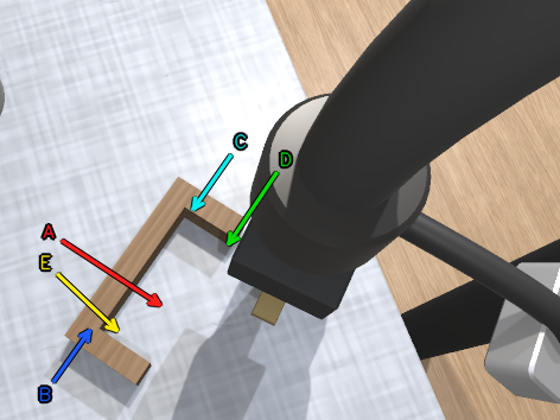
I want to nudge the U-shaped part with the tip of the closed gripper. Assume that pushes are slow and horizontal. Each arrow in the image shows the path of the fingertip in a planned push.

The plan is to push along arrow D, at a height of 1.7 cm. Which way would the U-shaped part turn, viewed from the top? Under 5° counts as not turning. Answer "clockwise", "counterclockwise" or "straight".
clockwise
